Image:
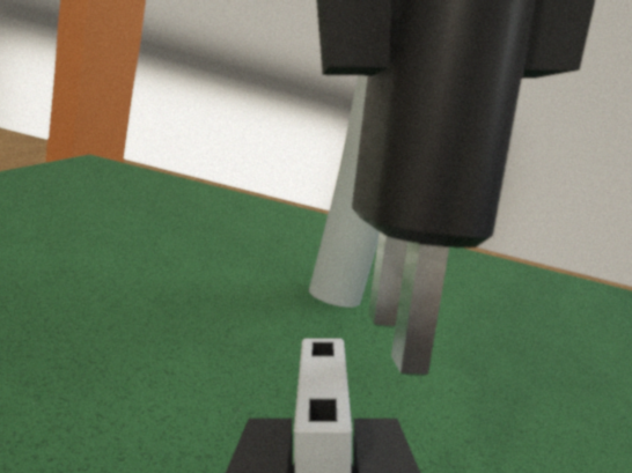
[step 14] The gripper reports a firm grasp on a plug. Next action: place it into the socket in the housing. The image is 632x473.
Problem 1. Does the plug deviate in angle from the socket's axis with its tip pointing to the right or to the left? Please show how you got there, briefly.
Tip at (393, 342)
50 mm back along its center line: (440, 19)
If it were straight, that would be at (407, 8)
The difference has a component of 36.9 px to the right
At about 7.13 px/mm, that's 36.9 / 7.13 = 5.2 mm
Its rear end leans asin(5.2 / 50) = 6° that way, so its tip points to the left
So: Left

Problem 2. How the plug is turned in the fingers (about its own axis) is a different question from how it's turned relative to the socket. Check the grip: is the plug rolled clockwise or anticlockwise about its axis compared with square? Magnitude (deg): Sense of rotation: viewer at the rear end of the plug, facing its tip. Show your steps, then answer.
Across its tip, its midline runs from (381, 341) to (404, 343)
Square in the fingers, that would run from (381, 341) to (404, 343)
So it's rolled about 0°
So: 0 degrees

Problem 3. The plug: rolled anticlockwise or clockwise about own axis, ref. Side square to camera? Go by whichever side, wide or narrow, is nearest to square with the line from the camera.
Anticlockwise

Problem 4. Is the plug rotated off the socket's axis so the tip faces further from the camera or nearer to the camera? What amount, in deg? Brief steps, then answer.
If it were straight, the plug would be seen about 66° from end-on
It's seen about 72° from end-on
Its rear end leans 72 - 66 = 6° further from the camera, so its tip points nearer to the camera
So: Nearer, 6 degrees

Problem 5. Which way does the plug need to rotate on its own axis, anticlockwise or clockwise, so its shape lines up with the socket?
Clockwise

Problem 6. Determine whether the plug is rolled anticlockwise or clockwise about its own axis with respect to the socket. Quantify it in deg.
Anticlockwise, 4 degrees

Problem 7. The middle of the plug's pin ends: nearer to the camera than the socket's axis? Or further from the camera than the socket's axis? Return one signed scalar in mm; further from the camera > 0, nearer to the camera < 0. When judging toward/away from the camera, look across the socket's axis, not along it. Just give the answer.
-2.0
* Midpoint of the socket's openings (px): (322, 375)
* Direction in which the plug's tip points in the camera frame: [-0.11, 0.97, 0.20]

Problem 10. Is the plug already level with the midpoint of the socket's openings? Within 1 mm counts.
No
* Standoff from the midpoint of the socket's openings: 7.8 mm
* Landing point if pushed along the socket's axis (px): (391, 384)
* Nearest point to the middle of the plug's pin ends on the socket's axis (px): (322, 335)
